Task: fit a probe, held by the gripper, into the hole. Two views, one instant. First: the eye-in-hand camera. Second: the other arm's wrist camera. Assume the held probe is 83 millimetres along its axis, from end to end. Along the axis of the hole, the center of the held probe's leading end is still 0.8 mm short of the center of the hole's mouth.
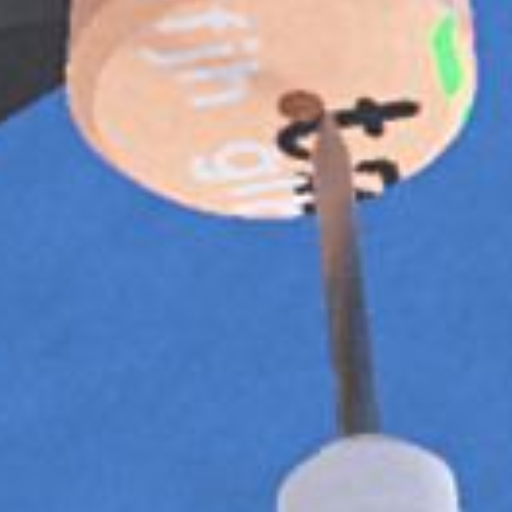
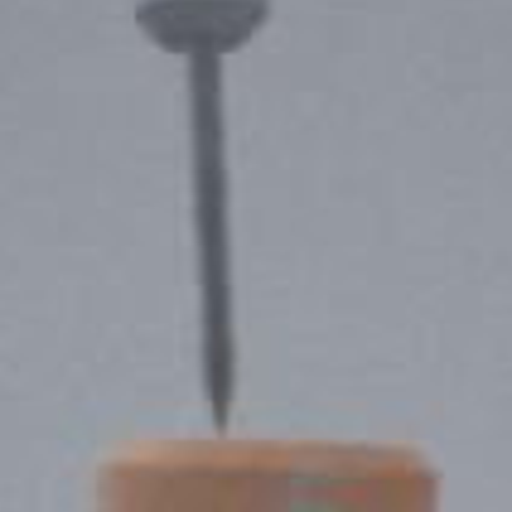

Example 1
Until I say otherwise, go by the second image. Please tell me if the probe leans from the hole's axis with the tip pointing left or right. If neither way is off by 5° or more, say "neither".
neither
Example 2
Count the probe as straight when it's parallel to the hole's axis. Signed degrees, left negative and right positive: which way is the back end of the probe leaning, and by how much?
-4°
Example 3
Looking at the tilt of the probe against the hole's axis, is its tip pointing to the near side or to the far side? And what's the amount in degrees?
far side, 3°
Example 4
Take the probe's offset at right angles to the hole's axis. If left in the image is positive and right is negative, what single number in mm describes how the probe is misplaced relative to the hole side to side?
+1.8 mm
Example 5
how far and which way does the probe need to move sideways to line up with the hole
1.8 mm right
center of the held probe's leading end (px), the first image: [326, 110]
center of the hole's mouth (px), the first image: [299, 106]
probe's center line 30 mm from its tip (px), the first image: [365, 481]
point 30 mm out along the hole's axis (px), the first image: [306, 493]
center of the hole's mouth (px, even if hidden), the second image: [242, 445]
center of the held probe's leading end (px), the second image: [220, 434]
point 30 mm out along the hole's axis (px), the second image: [251, 46]
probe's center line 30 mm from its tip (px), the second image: [201, 29]
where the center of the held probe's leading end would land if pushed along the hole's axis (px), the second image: [220, 444]
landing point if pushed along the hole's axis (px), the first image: [325, 102]
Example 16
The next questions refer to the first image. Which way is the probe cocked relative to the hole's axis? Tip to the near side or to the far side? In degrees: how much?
far side, 3°
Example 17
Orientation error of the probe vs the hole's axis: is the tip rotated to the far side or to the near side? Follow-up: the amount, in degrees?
far side, 3°
